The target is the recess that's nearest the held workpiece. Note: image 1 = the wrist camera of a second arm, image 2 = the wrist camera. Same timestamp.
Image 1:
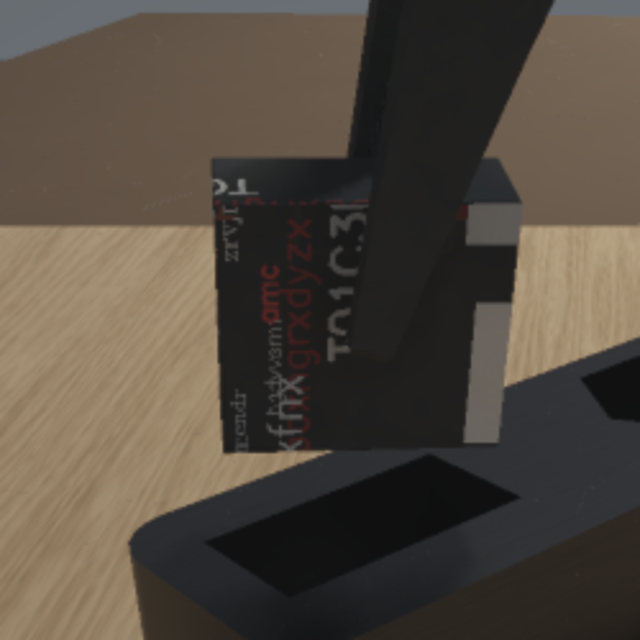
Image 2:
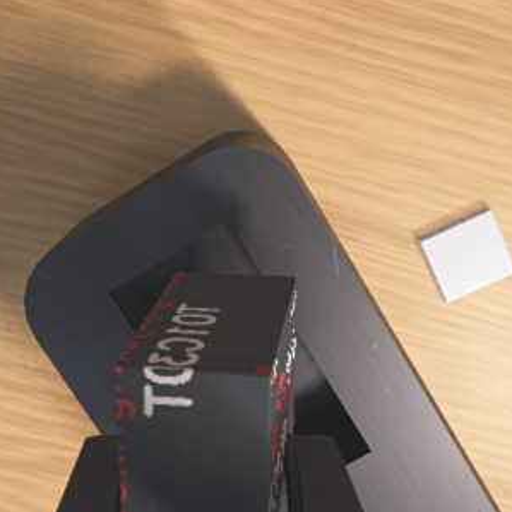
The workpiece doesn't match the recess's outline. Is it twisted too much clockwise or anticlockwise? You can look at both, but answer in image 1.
clockwise
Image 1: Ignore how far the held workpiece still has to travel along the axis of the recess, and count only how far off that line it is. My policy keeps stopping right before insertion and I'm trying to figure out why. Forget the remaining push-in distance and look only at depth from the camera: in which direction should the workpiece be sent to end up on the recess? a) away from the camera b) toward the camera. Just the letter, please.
a
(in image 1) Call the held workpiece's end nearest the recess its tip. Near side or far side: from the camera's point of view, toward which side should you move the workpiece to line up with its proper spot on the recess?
Far side
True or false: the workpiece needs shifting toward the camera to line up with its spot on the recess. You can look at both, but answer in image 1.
False
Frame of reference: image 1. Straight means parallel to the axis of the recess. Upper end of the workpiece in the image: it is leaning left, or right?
right
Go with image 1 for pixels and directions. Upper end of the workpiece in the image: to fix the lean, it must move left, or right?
left
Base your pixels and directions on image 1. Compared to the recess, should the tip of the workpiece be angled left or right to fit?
Right.
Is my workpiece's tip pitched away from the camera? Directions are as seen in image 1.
Yes.
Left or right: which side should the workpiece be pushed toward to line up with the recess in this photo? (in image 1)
right
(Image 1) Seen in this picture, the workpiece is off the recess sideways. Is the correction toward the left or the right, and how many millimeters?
Toward the right, 0.9 mm
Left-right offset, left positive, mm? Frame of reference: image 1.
0.9 mm
